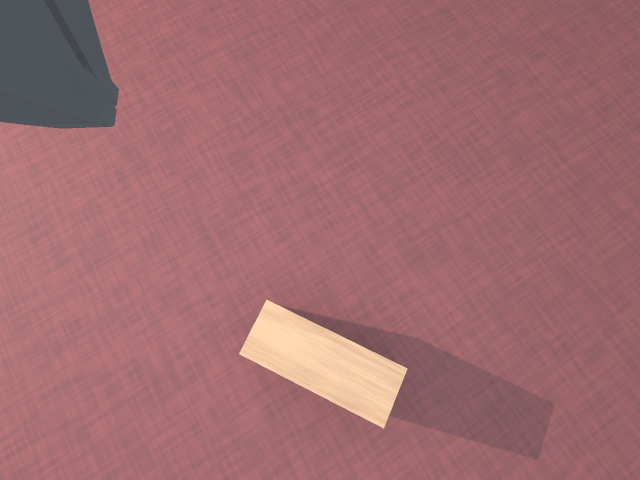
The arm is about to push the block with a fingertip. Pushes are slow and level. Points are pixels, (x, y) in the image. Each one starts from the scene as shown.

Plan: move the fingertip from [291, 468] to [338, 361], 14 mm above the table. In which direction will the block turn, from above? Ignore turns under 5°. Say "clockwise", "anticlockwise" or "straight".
anticlockwise

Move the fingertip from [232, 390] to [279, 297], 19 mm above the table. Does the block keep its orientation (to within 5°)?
No.

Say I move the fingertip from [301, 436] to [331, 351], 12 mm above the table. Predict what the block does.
It slides, and turns counterclockwise by about 25° (seen from above).

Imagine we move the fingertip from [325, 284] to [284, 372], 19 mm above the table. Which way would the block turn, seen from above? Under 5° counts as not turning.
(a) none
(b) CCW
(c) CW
b

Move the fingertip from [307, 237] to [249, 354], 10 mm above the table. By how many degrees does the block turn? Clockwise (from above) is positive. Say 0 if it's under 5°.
-52
